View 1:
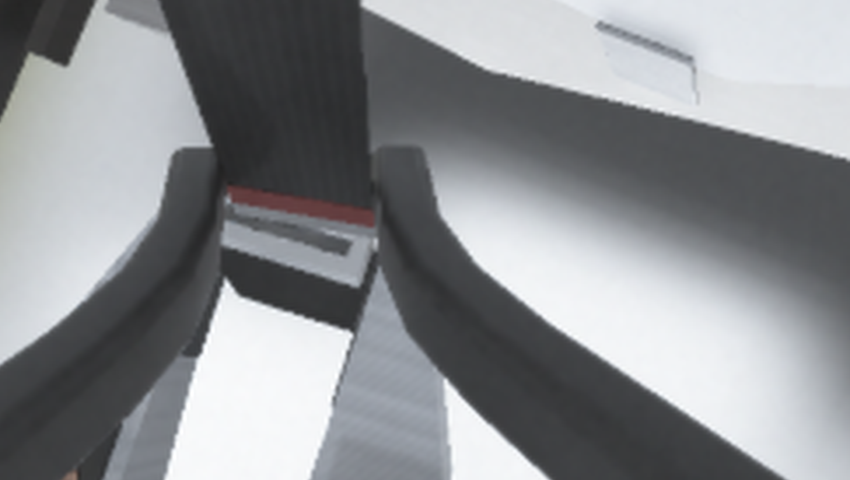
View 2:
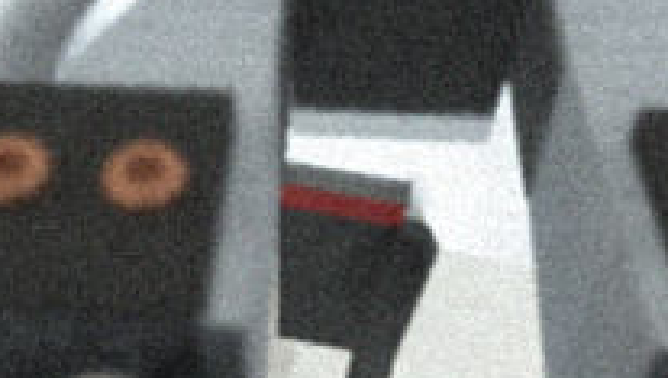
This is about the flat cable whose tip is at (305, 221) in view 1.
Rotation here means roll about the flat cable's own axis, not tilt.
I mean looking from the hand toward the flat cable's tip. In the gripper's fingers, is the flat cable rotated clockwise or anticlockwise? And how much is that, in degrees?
12.3° clockwise
